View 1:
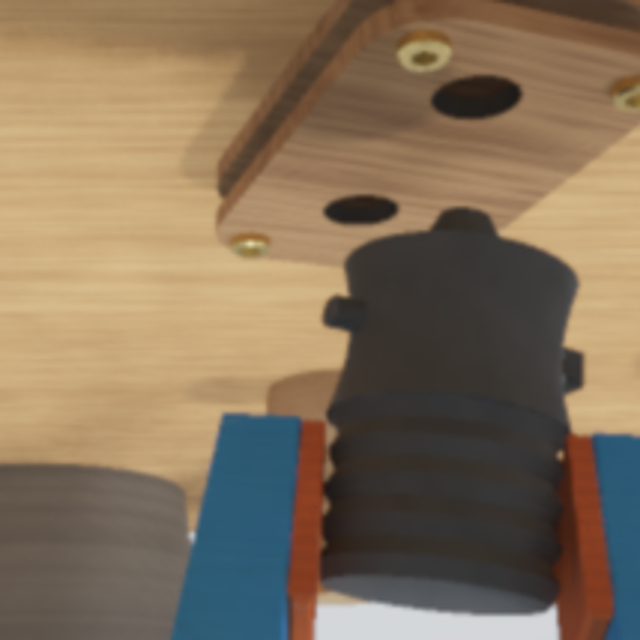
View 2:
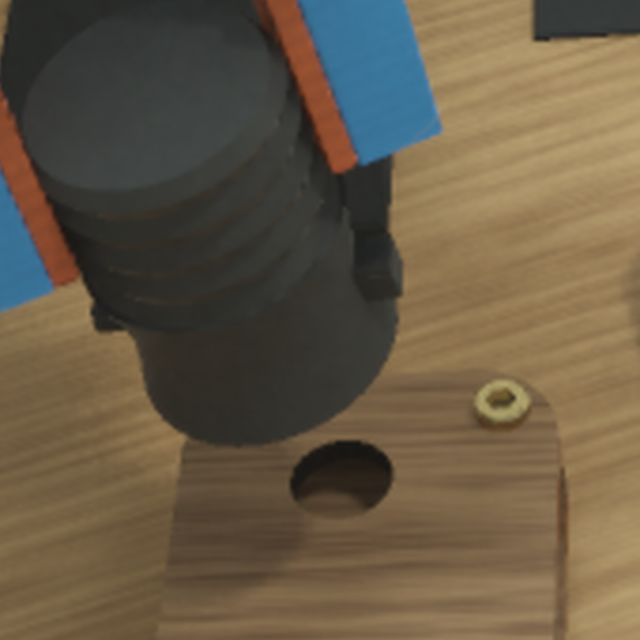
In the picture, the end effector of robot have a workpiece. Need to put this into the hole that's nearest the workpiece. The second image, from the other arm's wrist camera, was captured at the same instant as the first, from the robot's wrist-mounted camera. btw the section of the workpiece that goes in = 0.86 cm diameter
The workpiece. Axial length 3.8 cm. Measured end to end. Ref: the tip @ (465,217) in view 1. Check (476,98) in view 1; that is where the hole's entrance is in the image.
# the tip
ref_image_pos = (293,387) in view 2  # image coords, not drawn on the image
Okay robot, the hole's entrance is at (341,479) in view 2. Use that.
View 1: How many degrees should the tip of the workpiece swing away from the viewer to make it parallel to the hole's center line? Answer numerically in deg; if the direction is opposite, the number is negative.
-1

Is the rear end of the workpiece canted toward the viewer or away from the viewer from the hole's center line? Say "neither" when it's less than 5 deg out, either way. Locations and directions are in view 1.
neither

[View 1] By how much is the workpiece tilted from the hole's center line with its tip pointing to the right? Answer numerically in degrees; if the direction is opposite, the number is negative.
9

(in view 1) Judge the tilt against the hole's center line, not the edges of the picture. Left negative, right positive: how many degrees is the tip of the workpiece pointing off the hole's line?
9°
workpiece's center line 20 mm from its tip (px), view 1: (449,406)
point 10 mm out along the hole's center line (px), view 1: (484,182)
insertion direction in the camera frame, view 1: [-0.04, -0.91, 0.42]
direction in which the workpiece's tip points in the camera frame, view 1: [0.11, -0.90, 0.42]
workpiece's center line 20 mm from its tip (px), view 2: (219,240)
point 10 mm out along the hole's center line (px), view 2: (324,407)
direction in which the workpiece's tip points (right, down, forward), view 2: [0.21, 0.54, 0.82]
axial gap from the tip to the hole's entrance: 13.9 mm
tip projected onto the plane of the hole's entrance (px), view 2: (318,488)
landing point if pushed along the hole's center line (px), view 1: (455,99)

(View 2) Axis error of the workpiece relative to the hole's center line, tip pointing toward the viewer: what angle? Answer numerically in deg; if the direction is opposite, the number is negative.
-1
